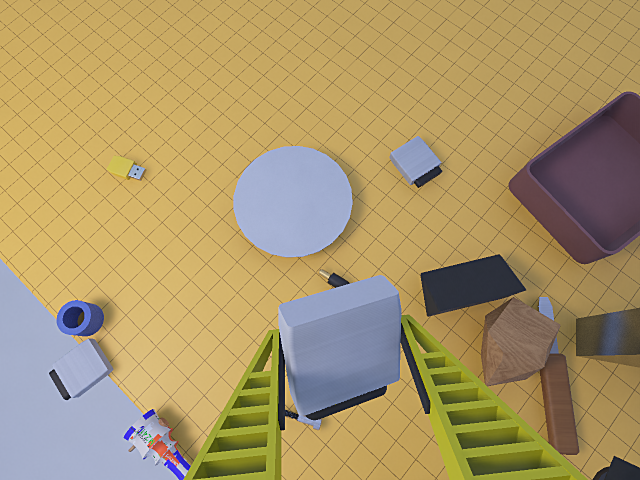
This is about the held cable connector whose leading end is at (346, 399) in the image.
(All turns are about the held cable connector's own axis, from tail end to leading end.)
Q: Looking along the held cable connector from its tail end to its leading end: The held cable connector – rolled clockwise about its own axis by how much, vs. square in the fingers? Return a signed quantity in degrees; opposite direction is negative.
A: -17

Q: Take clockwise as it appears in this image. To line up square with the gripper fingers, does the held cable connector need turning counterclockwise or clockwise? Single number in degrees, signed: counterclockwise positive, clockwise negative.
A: -17

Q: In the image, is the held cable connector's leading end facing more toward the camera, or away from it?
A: Away

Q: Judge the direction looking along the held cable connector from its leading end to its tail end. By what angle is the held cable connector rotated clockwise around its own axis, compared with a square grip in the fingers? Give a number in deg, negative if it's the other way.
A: 17
